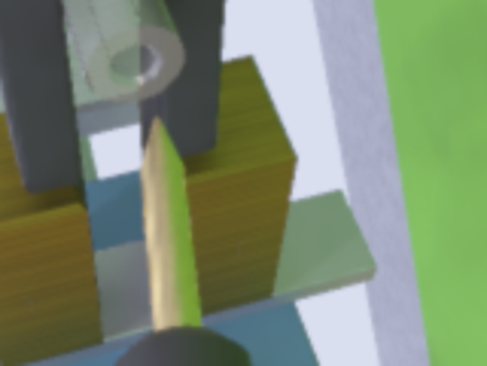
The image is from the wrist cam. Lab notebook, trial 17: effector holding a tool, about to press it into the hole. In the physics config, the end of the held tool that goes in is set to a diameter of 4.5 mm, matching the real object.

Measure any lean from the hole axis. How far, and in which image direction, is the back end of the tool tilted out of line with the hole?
11.5° to the left

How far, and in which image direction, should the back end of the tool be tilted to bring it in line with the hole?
11.5° to the right
